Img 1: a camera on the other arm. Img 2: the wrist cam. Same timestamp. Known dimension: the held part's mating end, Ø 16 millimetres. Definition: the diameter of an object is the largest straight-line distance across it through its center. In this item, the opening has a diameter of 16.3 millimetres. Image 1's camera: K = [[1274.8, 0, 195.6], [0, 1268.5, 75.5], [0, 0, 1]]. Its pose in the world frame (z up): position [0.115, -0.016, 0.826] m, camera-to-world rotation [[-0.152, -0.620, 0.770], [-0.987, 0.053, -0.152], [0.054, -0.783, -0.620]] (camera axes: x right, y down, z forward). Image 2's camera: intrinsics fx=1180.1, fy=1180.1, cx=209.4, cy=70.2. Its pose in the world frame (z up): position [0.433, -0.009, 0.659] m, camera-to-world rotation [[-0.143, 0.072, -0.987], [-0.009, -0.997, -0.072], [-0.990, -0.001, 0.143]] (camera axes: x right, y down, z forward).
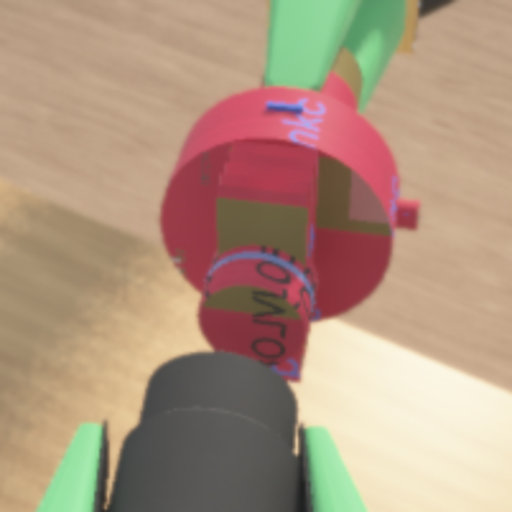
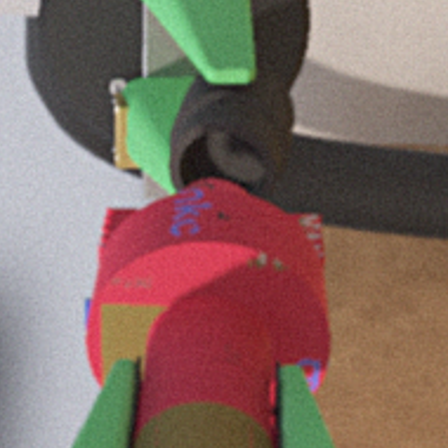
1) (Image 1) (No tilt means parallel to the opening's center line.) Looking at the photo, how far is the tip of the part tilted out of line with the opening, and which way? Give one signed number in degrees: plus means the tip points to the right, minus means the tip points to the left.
-4°
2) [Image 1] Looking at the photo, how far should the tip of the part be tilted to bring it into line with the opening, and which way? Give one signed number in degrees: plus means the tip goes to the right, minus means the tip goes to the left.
4°
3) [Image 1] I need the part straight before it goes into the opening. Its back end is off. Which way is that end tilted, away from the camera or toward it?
Away from the camera.
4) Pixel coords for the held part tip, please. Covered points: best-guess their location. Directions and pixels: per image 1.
(251, 326)
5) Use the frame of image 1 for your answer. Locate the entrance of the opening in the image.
(222, 399)
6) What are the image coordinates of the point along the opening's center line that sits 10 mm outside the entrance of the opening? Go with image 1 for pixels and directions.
(231, 341)
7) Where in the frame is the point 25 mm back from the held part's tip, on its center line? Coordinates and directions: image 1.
(278, 220)
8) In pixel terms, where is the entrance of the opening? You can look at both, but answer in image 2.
(221, 171)
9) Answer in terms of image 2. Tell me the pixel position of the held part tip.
(213, 217)
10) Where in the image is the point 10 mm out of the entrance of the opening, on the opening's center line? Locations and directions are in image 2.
(214, 196)
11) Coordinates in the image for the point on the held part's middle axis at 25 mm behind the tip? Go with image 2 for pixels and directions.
(209, 302)
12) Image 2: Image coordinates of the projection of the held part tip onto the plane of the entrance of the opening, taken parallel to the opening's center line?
(222, 183)
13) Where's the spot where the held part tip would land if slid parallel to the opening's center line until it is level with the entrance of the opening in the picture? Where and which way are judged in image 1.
(239, 402)
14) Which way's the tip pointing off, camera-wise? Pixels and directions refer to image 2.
Toward the camera.
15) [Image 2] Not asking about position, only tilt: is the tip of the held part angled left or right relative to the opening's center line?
left
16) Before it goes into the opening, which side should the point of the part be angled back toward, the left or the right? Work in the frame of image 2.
It should be angled back toward the right.
